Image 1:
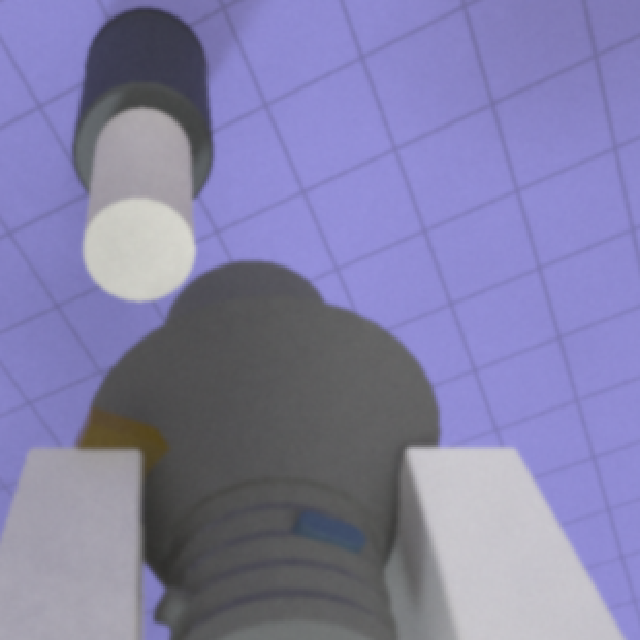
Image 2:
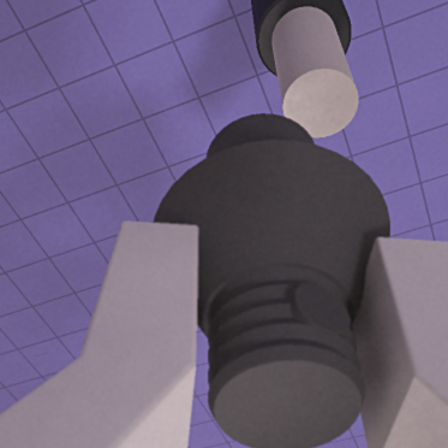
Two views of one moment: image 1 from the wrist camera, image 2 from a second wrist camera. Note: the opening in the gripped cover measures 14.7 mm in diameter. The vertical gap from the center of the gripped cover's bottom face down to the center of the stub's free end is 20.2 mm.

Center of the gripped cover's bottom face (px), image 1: [246, 335]
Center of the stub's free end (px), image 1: [139, 251]
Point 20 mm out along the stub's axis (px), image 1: [135, 339]
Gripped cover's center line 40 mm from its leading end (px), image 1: [278, 610]
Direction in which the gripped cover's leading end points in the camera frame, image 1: [0.00, -0.67, 0.74]
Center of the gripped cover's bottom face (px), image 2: [261, 163]
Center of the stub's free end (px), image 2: [320, 104]
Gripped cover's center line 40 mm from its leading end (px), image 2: [281, 352]
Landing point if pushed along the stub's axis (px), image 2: [255, 102]
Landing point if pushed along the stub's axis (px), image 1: [236, 246]

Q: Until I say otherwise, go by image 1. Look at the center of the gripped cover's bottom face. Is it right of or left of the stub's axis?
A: Right
